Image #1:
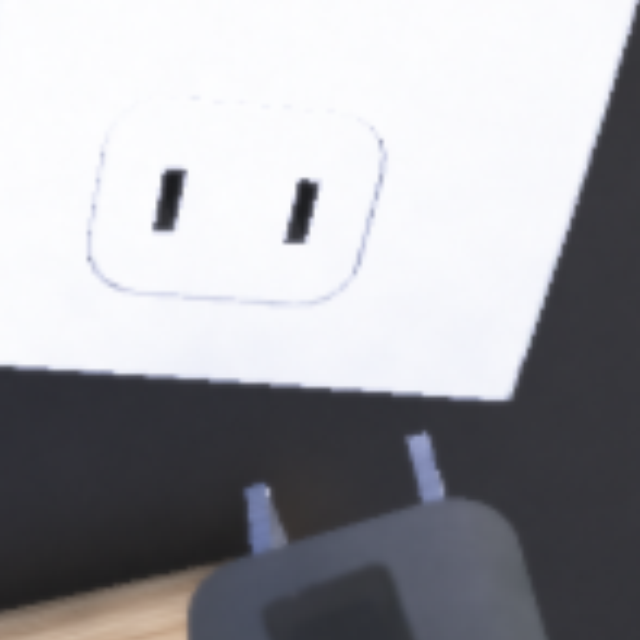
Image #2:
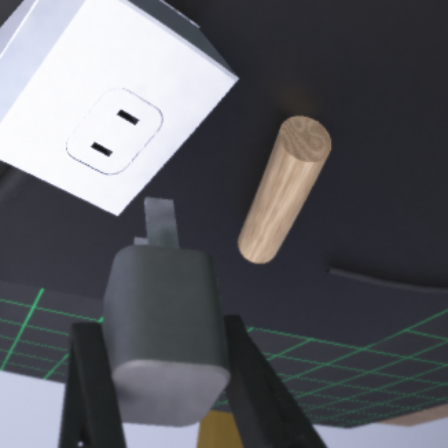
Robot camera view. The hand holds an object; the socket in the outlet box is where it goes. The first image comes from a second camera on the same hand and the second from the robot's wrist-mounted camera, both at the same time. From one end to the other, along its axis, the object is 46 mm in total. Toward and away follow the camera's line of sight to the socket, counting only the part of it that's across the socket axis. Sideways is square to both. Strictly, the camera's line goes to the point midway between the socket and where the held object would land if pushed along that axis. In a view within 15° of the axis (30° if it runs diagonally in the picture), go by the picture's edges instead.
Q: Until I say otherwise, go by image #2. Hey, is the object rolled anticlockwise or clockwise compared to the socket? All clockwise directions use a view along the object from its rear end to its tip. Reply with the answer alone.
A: Anticlockwise
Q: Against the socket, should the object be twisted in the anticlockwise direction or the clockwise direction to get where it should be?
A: clockwise
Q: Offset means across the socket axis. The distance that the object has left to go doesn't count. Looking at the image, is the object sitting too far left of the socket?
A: No
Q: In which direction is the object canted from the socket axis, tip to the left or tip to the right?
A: Right
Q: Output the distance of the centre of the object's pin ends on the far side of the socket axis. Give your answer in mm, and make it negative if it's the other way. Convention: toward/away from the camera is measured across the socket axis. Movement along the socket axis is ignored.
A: -1
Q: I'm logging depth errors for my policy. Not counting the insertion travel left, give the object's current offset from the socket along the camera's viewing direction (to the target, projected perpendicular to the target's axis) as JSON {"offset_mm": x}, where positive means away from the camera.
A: {"offset_mm": -1}
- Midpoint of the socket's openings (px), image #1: (236, 206)
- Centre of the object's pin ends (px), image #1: (347, 491)
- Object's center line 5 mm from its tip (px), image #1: (353, 529)
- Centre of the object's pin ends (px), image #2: (152, 220)
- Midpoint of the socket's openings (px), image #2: (114, 133)
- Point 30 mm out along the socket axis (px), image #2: (137, 200)
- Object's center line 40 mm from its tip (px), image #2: (162, 370)
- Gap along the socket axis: 40 mm
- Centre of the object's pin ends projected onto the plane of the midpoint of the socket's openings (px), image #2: (119, 127)
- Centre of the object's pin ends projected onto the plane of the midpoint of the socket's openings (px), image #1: (260, 207)
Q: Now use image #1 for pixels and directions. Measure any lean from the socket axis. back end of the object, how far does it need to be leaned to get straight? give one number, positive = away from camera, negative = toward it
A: +9°
